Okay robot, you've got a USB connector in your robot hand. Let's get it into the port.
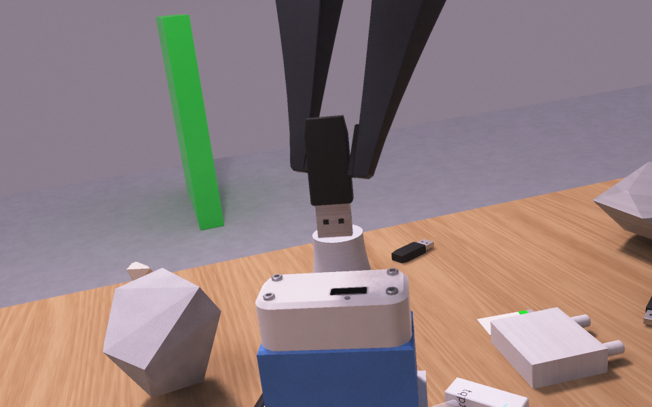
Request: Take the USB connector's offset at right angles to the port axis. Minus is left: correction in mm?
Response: 2.4 mm
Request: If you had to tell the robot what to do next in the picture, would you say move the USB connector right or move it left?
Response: I'd say move it right.
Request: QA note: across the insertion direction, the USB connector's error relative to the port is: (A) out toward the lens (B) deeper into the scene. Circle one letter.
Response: B
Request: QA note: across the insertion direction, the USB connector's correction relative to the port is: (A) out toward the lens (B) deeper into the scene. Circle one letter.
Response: A
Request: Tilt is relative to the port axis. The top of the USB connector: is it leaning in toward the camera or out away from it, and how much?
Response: Out away from the camera, 6 degrees
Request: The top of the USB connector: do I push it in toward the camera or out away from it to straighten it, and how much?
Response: In toward the camera, 6 degrees
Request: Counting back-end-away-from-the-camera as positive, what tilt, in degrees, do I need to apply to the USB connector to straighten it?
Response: -6 degrees
